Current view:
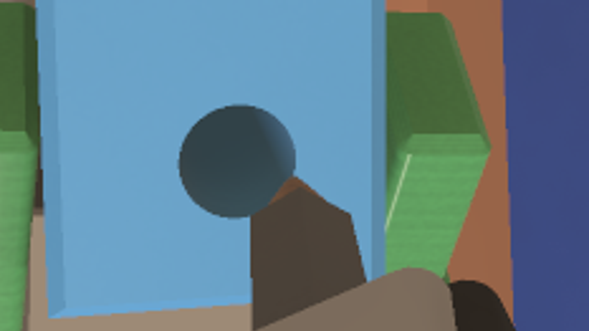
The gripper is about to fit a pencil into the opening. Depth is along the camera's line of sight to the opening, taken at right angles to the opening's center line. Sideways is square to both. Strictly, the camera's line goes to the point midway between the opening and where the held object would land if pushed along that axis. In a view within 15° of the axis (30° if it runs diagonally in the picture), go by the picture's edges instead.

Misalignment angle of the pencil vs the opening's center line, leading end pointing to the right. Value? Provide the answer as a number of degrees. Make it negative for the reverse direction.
5
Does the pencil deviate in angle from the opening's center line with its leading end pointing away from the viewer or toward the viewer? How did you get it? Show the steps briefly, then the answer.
Leading end at (293, 180)
20 mm back along its center line: (301, 249)
If it were straight, that would be at (334, 264)
The difference has a component of 26.5 px toward the viewer
At about 11.76 px/mm, that's 26.5 / 11.76 = 2.3 mm
Its rear end leans asin(2.3 / 20) = 7° that way, so its leading end points away from the viewer
Answer: away
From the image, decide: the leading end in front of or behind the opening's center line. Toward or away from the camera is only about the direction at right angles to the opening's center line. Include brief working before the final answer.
Leading end at (293, 180), opening at (237, 161)
Gap along the axis ≈ 14.7 mm
Pushed straight in, it lands at (269, 131)
Its miss has a component of 14.3 px toward the viewer
Scale that way ≈ 9.31 px/mm
Offset = 14.3 / 9.31 = 1.5 mm
Answer: in front
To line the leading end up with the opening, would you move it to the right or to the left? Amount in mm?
left, 4.2 mm
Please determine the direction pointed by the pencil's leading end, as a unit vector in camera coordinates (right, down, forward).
[-0.02, -0.10, 1.00]
